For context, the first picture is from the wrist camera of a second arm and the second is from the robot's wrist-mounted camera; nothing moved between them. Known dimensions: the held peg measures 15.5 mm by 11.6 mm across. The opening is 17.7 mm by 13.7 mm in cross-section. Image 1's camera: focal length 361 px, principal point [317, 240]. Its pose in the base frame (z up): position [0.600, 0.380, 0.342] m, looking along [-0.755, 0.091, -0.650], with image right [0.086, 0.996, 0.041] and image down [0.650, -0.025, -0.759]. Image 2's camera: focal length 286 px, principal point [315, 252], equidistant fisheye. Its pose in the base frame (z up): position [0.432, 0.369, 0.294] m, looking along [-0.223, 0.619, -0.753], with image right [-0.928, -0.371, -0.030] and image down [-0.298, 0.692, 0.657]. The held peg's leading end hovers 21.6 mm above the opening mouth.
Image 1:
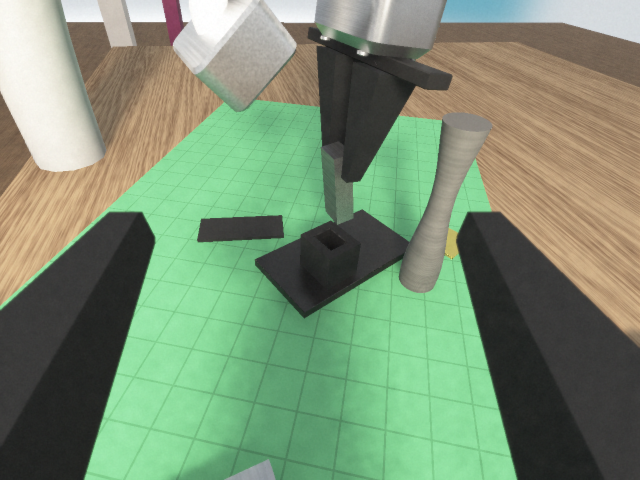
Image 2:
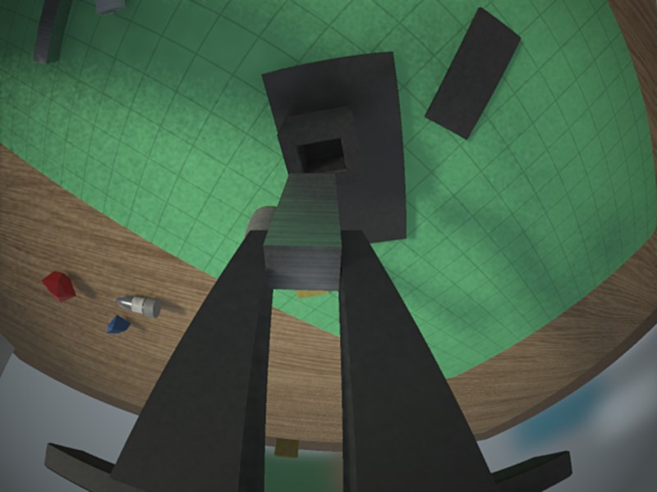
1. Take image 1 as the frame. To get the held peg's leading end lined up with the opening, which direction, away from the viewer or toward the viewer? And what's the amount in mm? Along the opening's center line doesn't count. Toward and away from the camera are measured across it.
away, 1.2 mm
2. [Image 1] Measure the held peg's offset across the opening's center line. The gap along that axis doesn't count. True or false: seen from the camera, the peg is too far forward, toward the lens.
True
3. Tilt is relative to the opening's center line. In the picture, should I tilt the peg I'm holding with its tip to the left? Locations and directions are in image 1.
Yes
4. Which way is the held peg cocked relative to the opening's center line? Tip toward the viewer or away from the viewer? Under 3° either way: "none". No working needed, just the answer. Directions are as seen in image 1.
away
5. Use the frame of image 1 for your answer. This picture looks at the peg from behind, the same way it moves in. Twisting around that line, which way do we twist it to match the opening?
Counterclockwise.
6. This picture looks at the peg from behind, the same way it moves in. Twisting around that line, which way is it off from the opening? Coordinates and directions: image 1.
Clockwise.
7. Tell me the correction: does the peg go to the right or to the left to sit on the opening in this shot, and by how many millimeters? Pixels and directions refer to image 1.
To the left, 4.2 millimeters
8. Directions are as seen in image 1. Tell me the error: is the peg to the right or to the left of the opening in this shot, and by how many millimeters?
To the right, 4.2 millimeters
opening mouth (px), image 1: [330, 238]
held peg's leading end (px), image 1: [339, 214]
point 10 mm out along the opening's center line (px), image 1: [331, 227]
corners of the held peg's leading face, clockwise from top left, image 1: [325, 211], [341, 205], [353, 218], [337, 224]
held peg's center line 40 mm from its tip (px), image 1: [336, 159]
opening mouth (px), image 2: [322, 158]
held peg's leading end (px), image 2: [312, 189]
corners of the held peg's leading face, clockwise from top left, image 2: [289, 173], [335, 173], [333, 204], [290, 203]
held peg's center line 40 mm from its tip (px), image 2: [304, 253]
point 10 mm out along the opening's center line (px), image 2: [321, 167]
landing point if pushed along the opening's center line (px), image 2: [314, 164]
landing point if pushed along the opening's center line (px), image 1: [336, 240]
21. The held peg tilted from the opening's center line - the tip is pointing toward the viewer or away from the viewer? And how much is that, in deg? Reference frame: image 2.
away, 7°
